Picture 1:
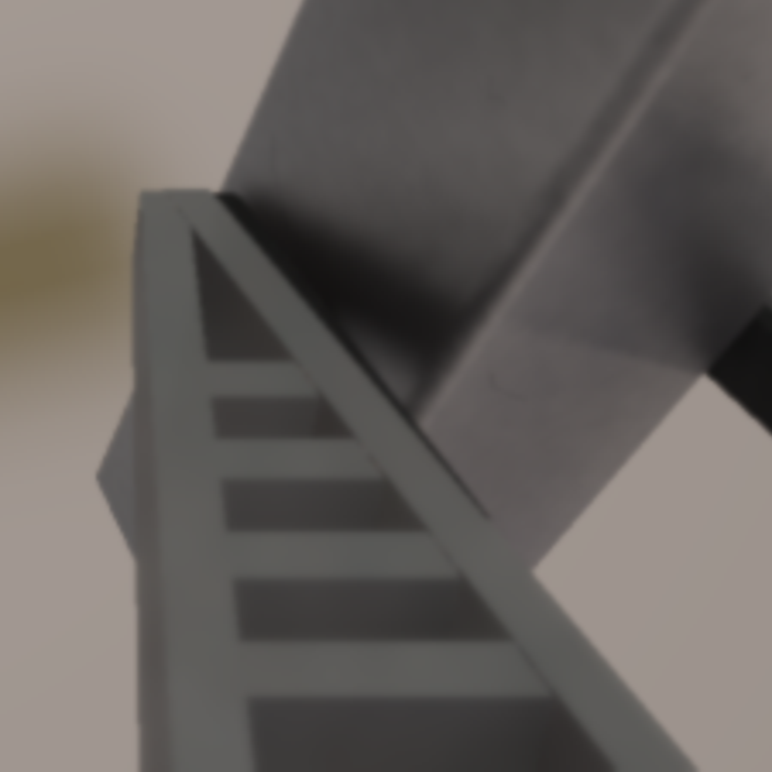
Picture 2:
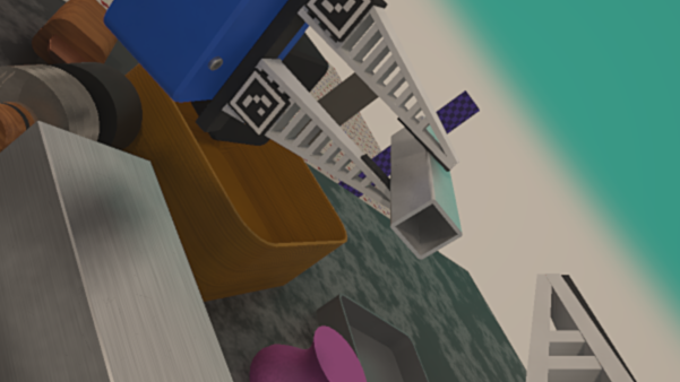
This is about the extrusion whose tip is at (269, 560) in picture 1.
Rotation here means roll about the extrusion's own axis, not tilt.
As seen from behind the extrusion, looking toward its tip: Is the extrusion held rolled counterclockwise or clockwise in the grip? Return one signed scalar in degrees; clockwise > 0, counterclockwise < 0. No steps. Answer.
-12

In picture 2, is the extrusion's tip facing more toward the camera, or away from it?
toward

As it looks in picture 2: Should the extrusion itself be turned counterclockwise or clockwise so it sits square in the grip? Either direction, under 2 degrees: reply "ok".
counterclockwise

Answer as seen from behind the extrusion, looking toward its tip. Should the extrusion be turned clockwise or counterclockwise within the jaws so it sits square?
clockwise

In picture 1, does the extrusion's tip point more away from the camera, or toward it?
away
